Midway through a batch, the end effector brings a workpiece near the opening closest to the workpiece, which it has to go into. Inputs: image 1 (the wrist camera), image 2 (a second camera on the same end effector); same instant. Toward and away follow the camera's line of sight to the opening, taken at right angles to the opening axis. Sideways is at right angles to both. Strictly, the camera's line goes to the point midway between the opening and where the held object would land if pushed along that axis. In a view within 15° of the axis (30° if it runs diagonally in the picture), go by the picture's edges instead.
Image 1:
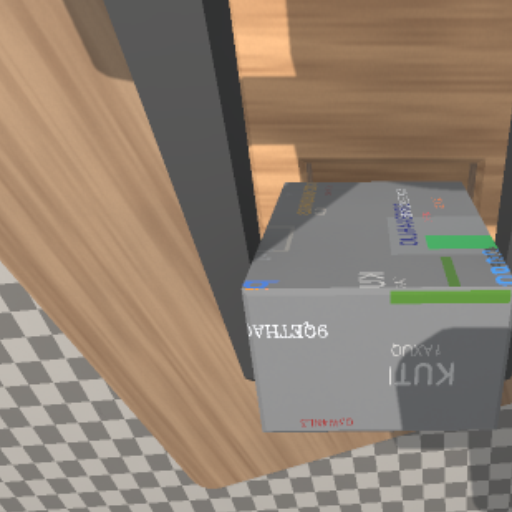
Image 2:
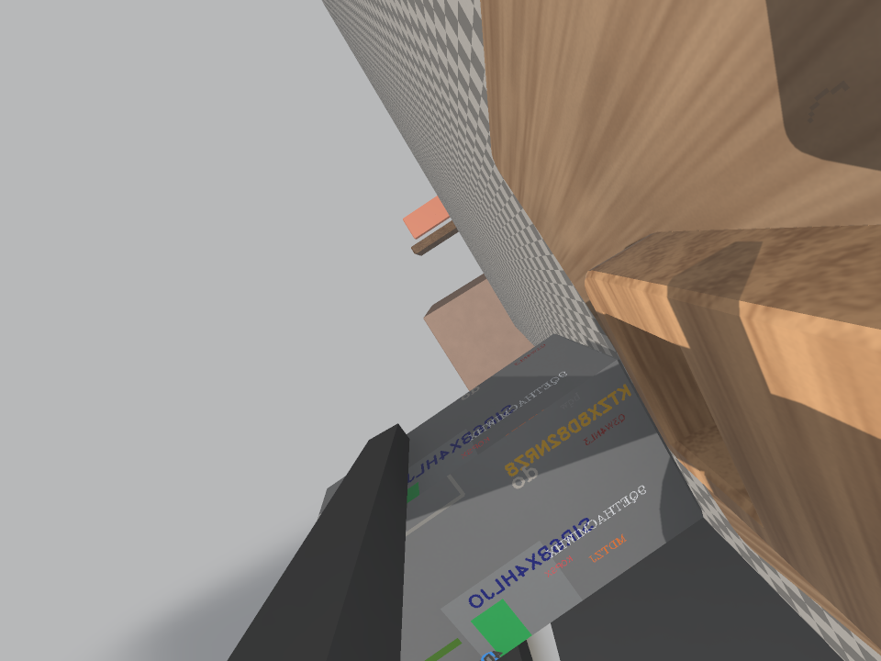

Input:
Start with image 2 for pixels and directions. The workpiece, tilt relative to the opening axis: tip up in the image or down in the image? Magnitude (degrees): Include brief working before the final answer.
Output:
Tip at [624, 414]
50 mm back along its center line: [467, 521]
If it were straight, that would be at [461, 498]
The difference has a component of 23.2 px down in the image
At about 4.1 px/mm, that's 23.2 / 4.1 = 5.7 mm
Its rear end leans asin(5.7 / 50) = 7° that way, so its tip points up in the image
Answer: up, 7 deg
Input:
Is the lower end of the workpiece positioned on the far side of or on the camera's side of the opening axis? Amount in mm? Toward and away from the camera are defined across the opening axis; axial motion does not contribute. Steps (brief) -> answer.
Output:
Image 2: tip at [624, 414], opening at [673, 407]
Image 1: tip at [373, 237], opening at [390, 220]
Let g be the gap along the axis, d the offset away from image 2's camera, and s the offset downward in image 2
s ≈ -3.8 mm
In image 2 it looks 10.6 mm out along the axis: 0.96 g + 0.27 d = 10.6
In image 1 it looks 4.2 mm out along the axis: 0.39 g + 0.74 d - 0.55 s = 4.2
Solving: g = 12.0 mm, d = -3.5 mm
Answer: camera's side, 3.5 mm
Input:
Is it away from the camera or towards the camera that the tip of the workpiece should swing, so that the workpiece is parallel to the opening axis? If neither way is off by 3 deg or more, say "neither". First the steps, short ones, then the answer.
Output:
If it were straight, the workpiece would be seen about 80° from end-on
It's seen about 74° from end-on
Its rear end leans 80 - 74 = 6° towards the camera, so its tip points away from the camera
Answer: towards
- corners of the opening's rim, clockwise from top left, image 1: [305, 165], [478, 165], [466, 268], [314, 268]
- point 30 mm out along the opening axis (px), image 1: [392, 269]
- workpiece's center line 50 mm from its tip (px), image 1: [377, 304]
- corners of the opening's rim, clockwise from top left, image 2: [608, 318], [676, 351], [753, 515], [671, 443]
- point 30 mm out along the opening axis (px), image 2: [570, 459]
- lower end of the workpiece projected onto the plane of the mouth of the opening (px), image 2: [666, 392]
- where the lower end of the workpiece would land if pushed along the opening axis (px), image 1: [373, 219]
